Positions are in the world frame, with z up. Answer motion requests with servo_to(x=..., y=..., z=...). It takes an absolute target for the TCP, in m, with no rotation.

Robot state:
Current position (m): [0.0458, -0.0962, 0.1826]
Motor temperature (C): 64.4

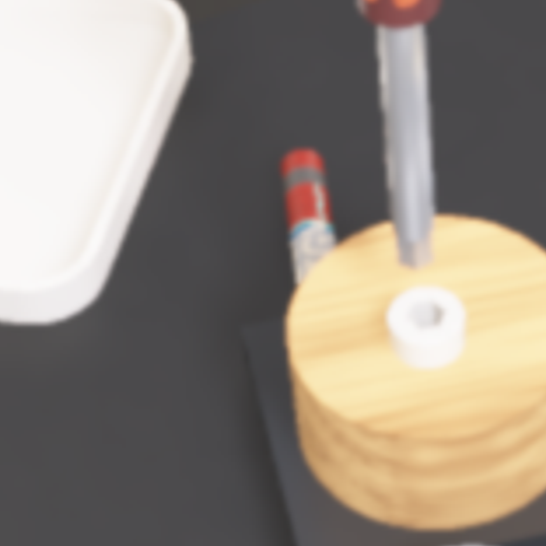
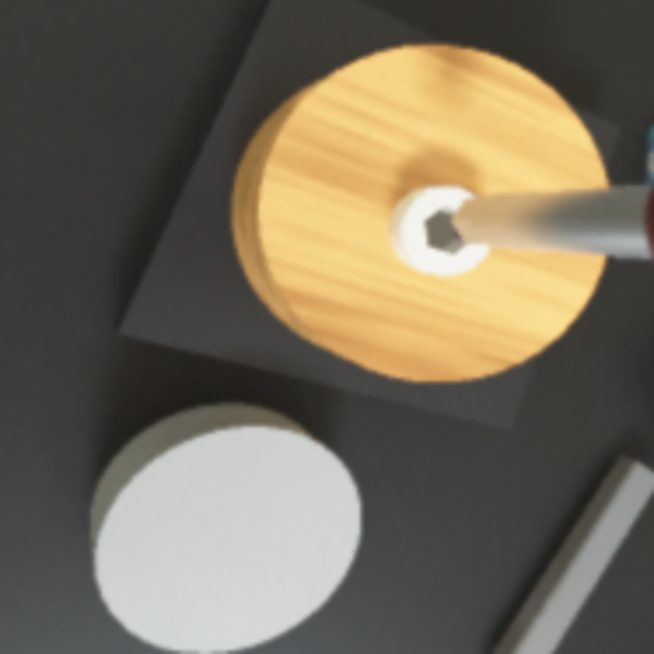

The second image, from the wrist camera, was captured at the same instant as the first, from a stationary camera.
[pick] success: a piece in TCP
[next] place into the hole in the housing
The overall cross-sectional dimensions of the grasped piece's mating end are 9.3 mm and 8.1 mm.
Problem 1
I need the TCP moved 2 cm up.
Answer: servo_to(x=0.0458, y=-0.0962, z=0.2026)
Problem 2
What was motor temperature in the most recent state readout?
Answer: 64.4 C
